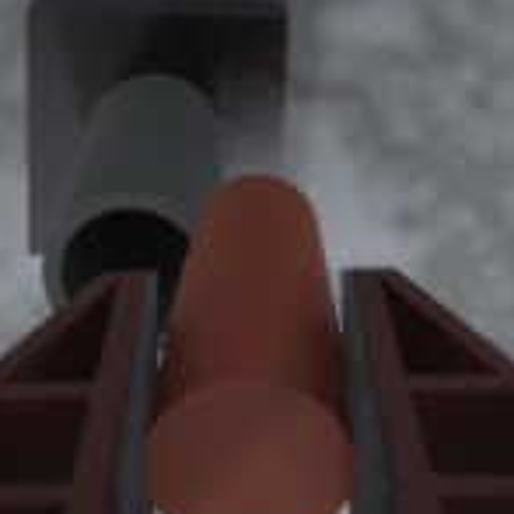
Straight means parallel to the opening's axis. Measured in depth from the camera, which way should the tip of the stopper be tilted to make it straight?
Away from the camera
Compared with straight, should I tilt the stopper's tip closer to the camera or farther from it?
Farther from the camera.
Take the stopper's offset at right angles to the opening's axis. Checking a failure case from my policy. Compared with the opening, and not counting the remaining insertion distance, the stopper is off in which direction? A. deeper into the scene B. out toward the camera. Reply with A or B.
B
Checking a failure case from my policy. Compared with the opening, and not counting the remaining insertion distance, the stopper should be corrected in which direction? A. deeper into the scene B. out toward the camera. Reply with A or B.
A
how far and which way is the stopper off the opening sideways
12 mm right
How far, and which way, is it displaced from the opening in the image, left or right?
12 mm right
